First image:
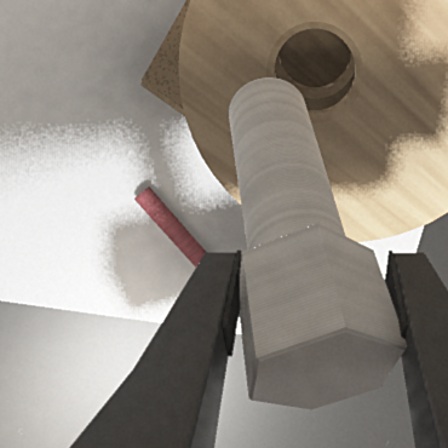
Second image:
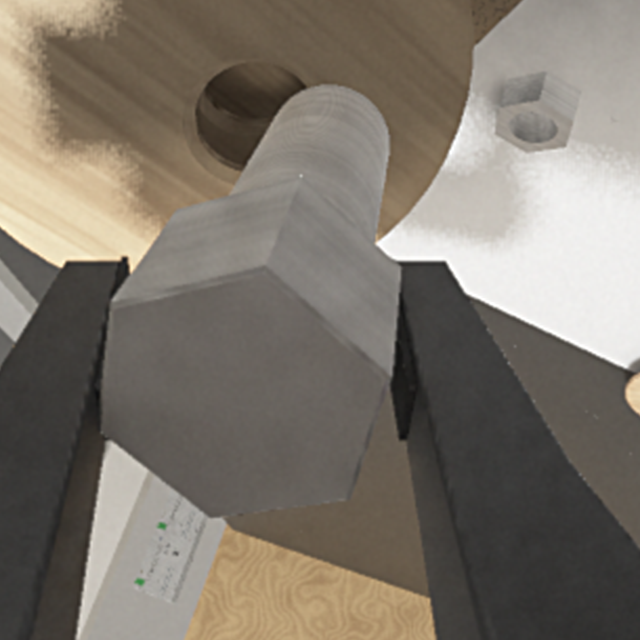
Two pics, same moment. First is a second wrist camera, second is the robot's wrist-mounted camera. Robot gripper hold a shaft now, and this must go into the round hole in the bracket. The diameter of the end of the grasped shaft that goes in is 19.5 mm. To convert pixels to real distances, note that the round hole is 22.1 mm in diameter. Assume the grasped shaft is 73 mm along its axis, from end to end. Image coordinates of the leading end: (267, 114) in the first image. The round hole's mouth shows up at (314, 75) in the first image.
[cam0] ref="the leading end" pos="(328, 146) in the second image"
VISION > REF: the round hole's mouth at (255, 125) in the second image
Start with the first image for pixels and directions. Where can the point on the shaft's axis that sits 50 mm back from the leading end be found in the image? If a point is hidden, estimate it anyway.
(301, 266)

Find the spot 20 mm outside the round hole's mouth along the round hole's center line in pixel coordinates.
(314, 104)

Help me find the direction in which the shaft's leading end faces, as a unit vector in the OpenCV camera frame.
[-0.19, -0.80, 0.58]

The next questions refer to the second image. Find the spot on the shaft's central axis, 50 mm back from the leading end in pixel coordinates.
(278, 285)

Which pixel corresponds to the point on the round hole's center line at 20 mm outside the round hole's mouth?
(255, 186)

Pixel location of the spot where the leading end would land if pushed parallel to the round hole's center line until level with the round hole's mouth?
(323, 102)

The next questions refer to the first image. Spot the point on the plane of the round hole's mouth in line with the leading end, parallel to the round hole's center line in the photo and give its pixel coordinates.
(271, 92)

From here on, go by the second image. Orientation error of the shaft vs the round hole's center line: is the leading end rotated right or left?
Right

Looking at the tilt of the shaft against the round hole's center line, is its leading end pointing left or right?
Right

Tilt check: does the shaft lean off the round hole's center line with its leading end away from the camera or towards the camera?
Away

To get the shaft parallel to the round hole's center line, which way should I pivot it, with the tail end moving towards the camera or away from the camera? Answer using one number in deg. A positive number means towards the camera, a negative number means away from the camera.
-12.8

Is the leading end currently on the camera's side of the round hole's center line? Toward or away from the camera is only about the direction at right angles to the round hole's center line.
Yes

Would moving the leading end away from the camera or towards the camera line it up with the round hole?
Away

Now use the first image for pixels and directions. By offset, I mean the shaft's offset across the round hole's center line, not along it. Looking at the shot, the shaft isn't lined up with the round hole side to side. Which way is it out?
Left
